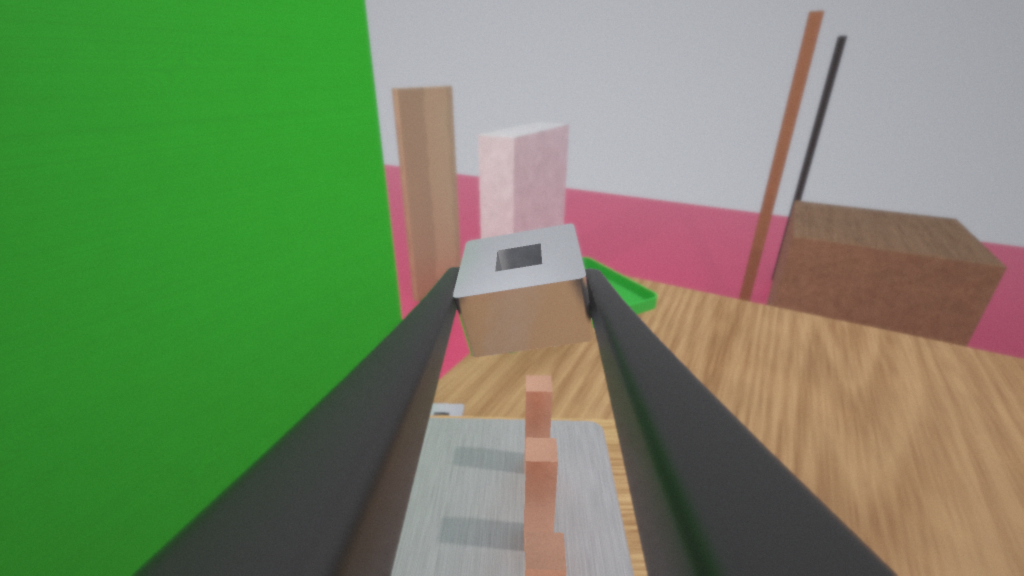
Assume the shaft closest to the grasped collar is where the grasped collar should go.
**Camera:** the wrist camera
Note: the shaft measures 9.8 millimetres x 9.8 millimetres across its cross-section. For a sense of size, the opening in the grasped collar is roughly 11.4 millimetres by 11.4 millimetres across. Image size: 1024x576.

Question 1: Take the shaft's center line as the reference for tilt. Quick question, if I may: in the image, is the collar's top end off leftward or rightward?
It is off 11° leftward.
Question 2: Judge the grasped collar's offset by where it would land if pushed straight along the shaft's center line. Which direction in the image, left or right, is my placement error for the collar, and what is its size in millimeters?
Left, 4 mm
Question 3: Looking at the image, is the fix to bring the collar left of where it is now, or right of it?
The fix is to bring it right.
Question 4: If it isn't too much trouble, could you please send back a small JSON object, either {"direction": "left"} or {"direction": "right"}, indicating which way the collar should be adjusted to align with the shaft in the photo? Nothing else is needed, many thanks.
{"direction": "right"}
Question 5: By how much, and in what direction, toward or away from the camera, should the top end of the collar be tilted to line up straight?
6° away from the camera
